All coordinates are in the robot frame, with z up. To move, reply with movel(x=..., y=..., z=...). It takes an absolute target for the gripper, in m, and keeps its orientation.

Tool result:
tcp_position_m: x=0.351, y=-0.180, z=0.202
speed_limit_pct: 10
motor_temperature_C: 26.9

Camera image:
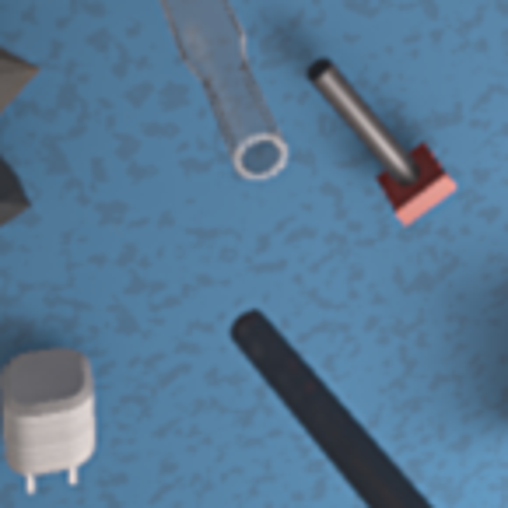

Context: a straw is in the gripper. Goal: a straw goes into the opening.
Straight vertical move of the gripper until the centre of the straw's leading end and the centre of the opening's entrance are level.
movel(x=0.351, y=-0.180, z=0.173)
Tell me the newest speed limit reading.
10%
